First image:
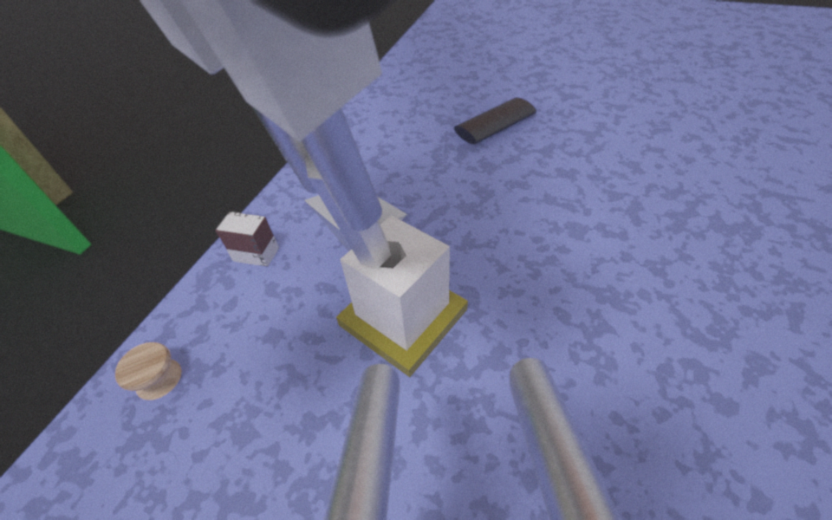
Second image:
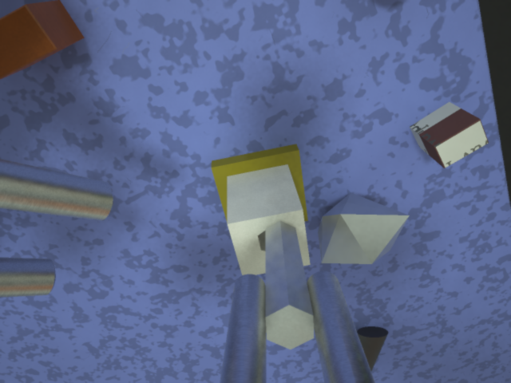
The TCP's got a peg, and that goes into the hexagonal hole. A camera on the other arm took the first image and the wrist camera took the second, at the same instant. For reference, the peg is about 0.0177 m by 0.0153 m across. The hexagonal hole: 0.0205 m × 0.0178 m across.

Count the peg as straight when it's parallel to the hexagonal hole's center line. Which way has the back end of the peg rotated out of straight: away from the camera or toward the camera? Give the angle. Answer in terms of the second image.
Toward the camera, 14°
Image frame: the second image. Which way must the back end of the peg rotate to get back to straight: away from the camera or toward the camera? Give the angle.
Away from the camera, 14°
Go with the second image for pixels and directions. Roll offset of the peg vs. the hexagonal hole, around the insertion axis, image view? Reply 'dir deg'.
cw 7
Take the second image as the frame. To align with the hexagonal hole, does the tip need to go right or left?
left
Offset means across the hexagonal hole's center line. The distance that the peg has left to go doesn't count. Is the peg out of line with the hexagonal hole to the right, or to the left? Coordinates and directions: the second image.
right
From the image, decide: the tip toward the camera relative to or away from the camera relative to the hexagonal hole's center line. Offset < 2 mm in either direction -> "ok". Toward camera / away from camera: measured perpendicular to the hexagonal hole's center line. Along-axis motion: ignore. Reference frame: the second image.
toward
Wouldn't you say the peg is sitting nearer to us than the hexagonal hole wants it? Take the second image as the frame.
Yes
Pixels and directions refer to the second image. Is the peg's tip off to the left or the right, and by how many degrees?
The right, 3°
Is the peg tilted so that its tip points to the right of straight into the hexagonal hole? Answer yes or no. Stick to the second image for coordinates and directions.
yes
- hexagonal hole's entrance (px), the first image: [386, 254]
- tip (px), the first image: [374, 252]
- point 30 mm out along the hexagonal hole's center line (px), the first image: [379, 209]
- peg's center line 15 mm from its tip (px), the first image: [366, 236]
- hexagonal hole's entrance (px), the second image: [275, 239]
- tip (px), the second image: [280, 236]
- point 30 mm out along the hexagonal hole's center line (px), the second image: [284, 282]
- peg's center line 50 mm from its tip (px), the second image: [286, 295]
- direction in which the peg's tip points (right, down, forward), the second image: [0.03, -0.32, 0.95]
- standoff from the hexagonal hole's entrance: 3.8 mm
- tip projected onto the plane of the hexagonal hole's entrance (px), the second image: [279, 231]
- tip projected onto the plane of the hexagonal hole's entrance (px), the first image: [375, 257]
